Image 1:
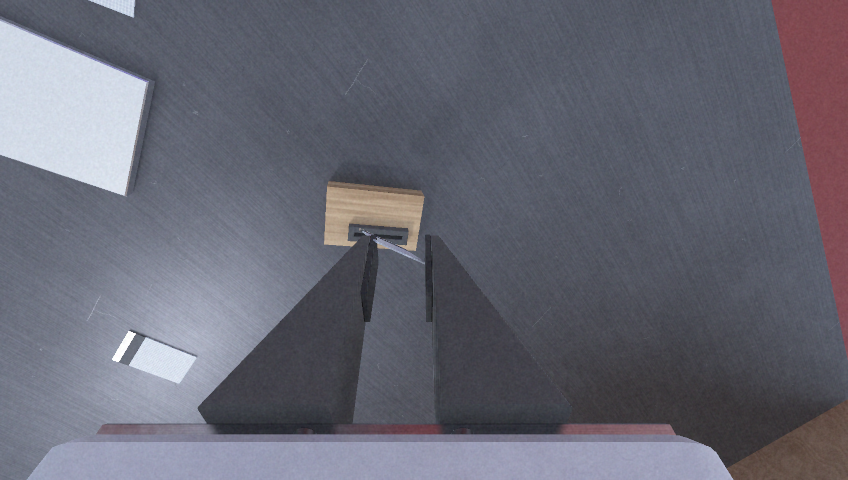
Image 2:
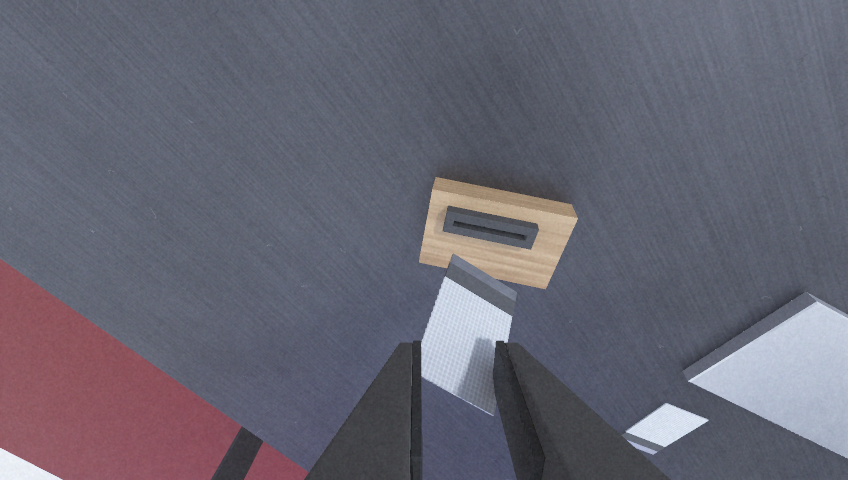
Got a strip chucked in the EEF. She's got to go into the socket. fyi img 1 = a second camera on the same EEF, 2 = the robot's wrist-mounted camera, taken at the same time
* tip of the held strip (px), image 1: (381, 239)
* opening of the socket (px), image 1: (378, 236)
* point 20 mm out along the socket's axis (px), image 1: (380, 251)
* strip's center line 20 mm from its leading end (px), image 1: (391, 245)
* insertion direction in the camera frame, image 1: [-0.15, -0.41, 0.90]
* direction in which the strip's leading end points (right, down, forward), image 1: [-0.32, -0.16, 0.93]
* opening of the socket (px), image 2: (489, 231)
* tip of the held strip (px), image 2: (484, 273)
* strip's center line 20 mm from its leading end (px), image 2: (471, 323)
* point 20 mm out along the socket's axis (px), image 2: (490, 262)
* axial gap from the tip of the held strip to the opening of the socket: 18.3 mm
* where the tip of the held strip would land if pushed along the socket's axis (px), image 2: (484, 244)
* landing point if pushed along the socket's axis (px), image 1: (379, 226)
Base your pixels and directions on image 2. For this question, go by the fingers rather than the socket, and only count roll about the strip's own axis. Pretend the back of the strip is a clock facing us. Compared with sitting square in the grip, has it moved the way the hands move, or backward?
It has moved the way the hands move, 27°.
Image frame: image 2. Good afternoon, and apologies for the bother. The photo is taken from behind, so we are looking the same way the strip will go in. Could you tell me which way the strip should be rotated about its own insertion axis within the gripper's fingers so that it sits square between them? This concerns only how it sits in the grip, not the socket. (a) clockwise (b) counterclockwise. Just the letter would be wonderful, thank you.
b
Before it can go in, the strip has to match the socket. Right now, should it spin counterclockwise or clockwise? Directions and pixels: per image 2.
counterclockwise
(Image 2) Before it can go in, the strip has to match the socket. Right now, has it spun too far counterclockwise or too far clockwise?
clockwise
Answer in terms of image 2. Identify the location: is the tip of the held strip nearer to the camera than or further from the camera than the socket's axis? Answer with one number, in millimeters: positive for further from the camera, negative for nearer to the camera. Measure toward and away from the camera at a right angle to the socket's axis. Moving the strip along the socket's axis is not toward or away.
5.9
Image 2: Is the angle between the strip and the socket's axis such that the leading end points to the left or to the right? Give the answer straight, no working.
right
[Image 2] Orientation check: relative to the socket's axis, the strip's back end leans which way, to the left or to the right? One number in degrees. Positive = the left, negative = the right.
12
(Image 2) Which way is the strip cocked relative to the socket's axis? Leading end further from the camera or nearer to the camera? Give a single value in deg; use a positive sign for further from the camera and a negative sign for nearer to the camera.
-13
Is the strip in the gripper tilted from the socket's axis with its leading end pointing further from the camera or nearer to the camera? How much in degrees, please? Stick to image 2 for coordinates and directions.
nearer, 13 degrees
